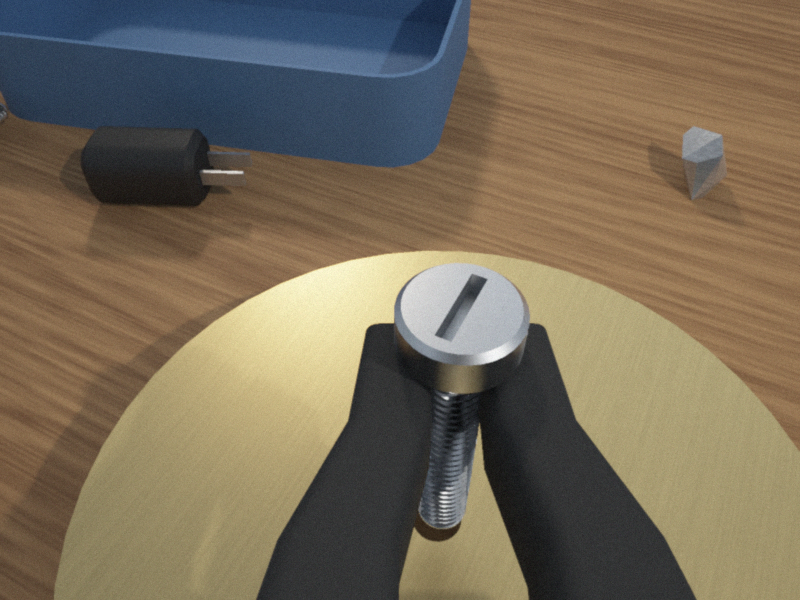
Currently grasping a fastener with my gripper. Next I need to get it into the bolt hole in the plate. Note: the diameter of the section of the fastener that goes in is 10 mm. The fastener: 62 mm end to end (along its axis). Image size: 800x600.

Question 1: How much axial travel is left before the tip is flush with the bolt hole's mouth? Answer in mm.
15.5 mm
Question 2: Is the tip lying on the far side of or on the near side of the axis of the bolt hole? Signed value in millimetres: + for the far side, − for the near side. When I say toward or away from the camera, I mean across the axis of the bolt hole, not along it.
-4.8
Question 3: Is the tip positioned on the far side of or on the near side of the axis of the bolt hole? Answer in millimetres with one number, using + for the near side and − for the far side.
4.8
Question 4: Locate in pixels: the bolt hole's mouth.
[436, 517]
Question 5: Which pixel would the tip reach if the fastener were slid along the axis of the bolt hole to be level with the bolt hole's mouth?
[438, 538]
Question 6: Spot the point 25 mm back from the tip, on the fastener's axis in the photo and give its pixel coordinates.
[447, 444]
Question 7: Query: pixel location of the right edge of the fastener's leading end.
[464, 510]
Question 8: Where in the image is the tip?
[441, 507]
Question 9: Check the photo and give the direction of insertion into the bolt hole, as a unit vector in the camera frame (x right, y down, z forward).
[0.00, 0.67, 0.74]
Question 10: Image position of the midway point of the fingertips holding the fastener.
[453, 358]
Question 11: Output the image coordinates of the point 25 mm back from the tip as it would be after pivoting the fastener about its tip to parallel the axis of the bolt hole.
[447, 444]
